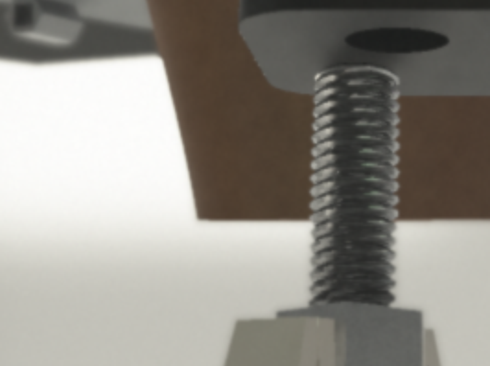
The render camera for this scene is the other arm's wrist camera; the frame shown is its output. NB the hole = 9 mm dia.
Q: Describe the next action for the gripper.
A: Swing the gripped screw's back end 8.2° away from the camera, pivoting on its tip. Shift the gripped screw 3.5 mm right and 11.1 mm towards the camera. Then guide it straight in.

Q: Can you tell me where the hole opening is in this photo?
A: [397, 40]

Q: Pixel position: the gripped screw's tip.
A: [357, 76]

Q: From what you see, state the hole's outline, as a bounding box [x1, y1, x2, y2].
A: [344, 27, 449, 53]

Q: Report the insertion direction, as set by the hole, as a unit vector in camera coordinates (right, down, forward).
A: [0.00, -0.98, 0.21]

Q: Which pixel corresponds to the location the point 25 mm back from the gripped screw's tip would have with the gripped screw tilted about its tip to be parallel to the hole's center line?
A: [353, 350]

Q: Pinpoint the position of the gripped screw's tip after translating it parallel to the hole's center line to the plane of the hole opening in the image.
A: [357, 69]

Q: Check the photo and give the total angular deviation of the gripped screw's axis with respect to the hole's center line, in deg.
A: 8.2°
